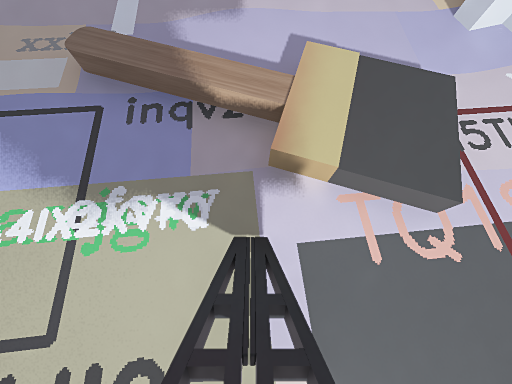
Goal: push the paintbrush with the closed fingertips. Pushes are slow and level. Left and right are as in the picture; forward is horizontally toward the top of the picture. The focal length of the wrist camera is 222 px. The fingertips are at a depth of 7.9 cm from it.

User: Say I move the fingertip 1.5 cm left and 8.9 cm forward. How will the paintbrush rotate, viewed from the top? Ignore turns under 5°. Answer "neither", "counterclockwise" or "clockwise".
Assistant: clockwise
